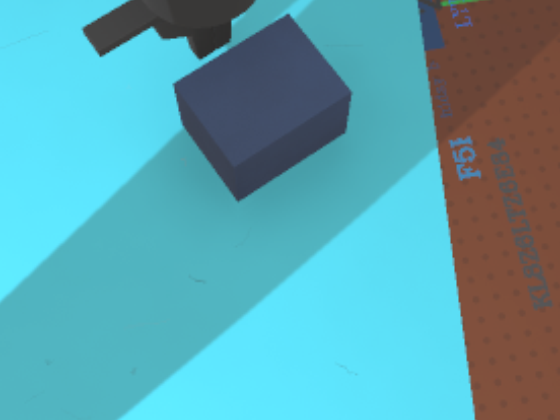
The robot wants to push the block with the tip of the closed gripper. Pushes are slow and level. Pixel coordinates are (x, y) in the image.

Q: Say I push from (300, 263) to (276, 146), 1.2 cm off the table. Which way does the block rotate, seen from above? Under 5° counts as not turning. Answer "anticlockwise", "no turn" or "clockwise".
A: no turn
